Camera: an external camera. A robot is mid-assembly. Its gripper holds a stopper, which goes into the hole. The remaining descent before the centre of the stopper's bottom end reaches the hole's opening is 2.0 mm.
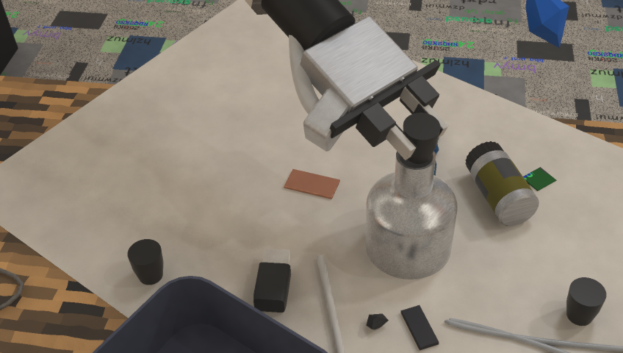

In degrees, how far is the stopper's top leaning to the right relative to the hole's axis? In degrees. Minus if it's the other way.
2
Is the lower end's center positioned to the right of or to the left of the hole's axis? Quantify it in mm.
Right, 1.8 mm
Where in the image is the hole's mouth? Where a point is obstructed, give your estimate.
(415, 155)
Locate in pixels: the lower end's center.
(418, 153)
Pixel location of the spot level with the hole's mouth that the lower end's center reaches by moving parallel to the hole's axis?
(418, 155)
